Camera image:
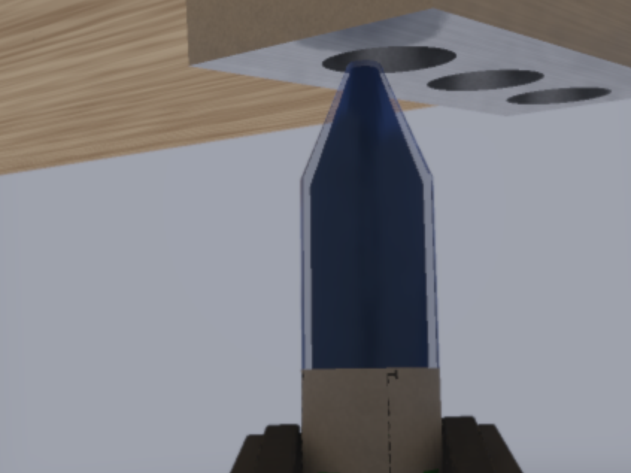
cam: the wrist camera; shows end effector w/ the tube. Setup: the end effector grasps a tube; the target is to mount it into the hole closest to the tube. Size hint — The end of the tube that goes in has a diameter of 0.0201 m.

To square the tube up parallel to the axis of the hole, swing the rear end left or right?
Right
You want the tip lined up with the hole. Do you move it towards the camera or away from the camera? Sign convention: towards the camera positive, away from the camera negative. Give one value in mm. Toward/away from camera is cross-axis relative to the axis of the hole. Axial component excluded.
-8.1
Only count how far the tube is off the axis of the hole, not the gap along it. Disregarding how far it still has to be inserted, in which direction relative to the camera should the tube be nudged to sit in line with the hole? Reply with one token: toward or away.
away
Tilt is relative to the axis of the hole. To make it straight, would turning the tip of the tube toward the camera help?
Yes
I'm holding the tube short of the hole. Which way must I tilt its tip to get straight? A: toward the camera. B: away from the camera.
A
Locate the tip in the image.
(364, 65)
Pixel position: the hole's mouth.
(388, 60)
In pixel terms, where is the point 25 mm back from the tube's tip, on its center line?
(367, 225)
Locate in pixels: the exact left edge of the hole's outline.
(321, 64)
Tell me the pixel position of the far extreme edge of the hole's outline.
(388, 73)
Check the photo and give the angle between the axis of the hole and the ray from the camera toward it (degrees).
78.9
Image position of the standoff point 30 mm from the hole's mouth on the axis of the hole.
(398, 245)
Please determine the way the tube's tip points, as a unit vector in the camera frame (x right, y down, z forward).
[-0.01, -0.98, 0.17]
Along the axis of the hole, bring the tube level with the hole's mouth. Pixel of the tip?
(363, 52)
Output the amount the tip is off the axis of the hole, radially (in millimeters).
9.0
